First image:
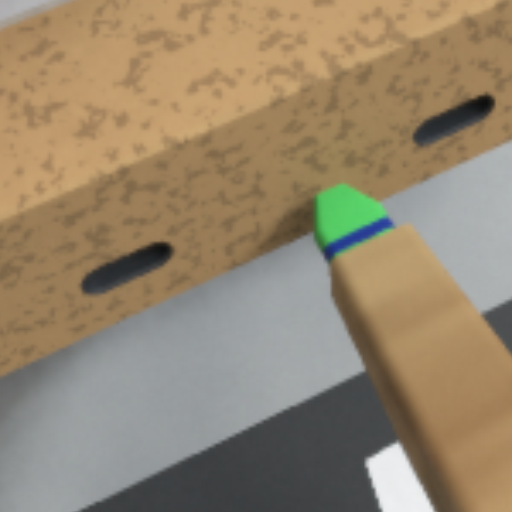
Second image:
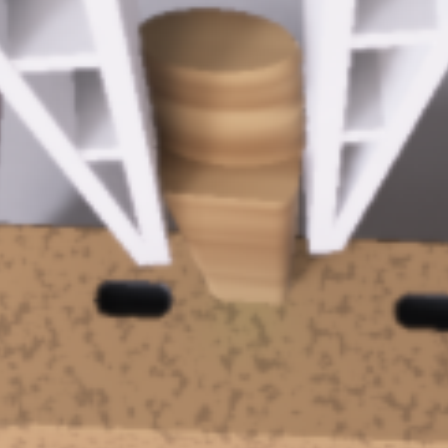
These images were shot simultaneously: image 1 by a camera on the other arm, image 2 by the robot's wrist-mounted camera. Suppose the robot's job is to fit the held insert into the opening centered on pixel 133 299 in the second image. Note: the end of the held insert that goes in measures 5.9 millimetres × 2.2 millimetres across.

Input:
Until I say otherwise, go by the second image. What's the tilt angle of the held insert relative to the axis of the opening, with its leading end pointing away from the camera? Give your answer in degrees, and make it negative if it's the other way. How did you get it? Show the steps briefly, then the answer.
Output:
Leading end at (257, 293)
50 mm back along its center line: (215, 46)
If it were straight, that would be at (245, 58)
The difference has a component of 17.2 px further from the camera
At about 13.85 px/mm, that's 17.2 / 13.85 = 1.2 mm
Its rear end leans asin(1.2 / 50) = 1° that way, so its leading end points nearer to the camera
So: -1

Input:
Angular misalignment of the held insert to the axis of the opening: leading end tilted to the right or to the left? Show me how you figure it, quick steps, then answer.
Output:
Leading end at (257, 293)
50 mm back along its center line: (215, 46)
If it were straight, that would be at (245, 58)
The difference has a component of 27.5 px to the left
At about 14.79 px/mm, that's 27.5 / 14.79 = 1.9 mm
Its rear end leans asin(1.9 / 50) = 2° that way, so its leading end points to the right
So: Right

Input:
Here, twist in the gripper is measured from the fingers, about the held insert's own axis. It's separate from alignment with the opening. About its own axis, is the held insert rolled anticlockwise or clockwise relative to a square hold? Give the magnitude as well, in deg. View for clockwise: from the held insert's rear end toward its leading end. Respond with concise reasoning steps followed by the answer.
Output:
Across its leading end, its midline runs from (243, 292) to (271, 295)
Square in the fingers, that would run from (242, 295) to (271, 292)
So it's rolled about 10° clockwise
So: Clockwise, 10°

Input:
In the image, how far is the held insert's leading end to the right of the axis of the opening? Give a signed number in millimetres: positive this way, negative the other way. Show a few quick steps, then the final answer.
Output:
Leading end at (257, 293), opening at (133, 299)
Gap along the axis ≈ 0.8 mm
Pushed straight in, it lands at (257, 296)
Its miss has a component of 122.8 px to the right
Scale that way ≈ 10.69 px/mm
Offset = 122.8 / 10.69 = 11.5 mm
So: 11.5
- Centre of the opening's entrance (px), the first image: (454, 120)
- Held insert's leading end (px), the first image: (329, 192)
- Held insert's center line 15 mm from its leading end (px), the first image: (421, 343)
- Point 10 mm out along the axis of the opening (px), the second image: (124, 263)
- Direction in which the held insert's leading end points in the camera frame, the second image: [0.05, 0.20, 0.98]
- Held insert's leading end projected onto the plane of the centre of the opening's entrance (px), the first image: (325, 184)
